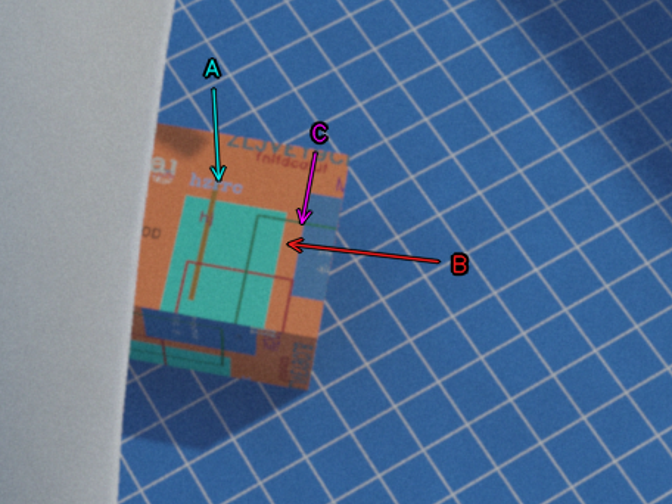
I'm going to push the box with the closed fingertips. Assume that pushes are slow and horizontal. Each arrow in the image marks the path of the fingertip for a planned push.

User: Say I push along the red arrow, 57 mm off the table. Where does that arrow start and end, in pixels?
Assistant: From (438, 261) to (289, 244)

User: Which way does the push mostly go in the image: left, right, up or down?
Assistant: left

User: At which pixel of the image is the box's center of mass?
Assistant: (225, 258)

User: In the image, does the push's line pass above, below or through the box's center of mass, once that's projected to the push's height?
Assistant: Through it

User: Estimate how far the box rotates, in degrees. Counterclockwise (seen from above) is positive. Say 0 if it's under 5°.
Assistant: 0
